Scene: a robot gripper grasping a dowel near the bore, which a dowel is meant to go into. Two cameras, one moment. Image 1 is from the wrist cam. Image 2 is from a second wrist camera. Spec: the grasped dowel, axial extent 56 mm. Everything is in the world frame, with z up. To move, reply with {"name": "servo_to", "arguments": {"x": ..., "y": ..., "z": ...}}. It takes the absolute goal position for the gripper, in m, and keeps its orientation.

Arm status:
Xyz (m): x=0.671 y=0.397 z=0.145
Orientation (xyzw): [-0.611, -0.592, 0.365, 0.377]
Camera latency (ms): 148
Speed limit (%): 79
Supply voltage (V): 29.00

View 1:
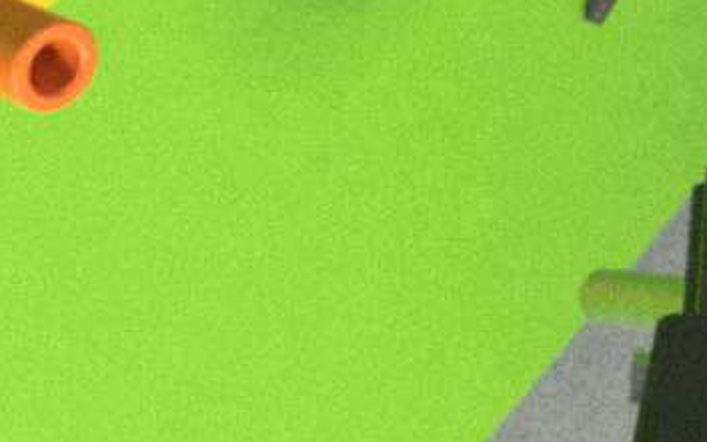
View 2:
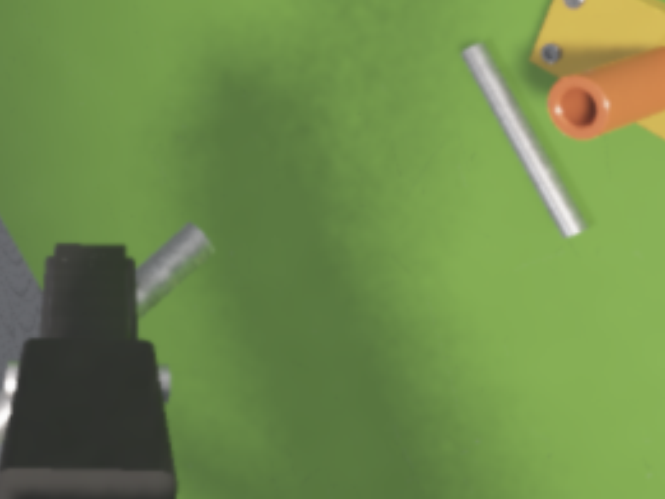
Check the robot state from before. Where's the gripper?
x=0.671 y=0.397 z=0.145
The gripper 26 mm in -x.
{"name": "servo_to", "arguments": {"x": 0.645, "y": 0.397, "z": 0.145}}
